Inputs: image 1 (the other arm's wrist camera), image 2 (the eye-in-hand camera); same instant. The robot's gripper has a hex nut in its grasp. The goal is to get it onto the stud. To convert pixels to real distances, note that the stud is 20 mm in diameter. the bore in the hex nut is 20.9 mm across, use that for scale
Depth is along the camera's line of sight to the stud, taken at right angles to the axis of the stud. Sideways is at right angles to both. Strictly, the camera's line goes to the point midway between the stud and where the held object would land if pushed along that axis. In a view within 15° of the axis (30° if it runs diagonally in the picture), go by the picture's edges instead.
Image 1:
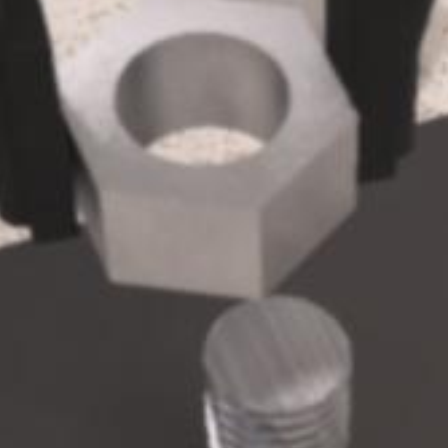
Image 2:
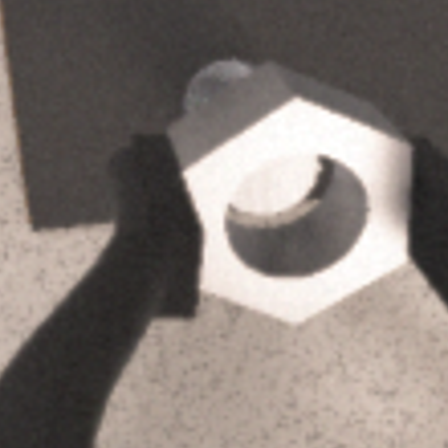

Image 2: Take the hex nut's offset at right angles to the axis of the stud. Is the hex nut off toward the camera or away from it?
toward

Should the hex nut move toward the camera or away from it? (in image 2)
away

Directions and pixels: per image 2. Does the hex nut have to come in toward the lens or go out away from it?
out
